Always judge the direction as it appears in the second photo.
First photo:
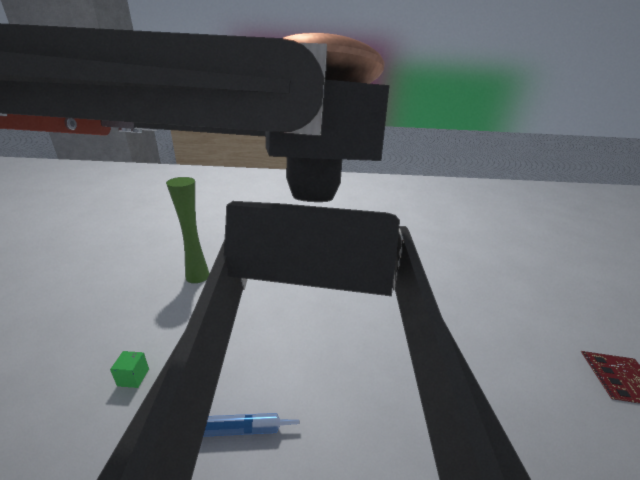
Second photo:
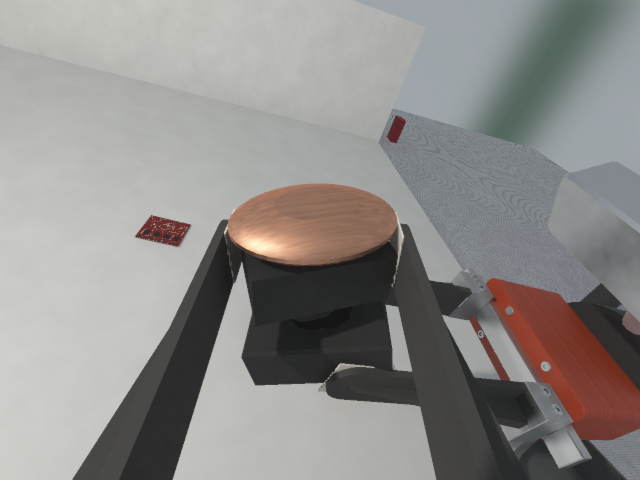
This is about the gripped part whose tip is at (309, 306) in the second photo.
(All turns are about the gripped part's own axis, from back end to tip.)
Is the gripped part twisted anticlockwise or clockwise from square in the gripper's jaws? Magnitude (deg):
18.6° anticlockwise
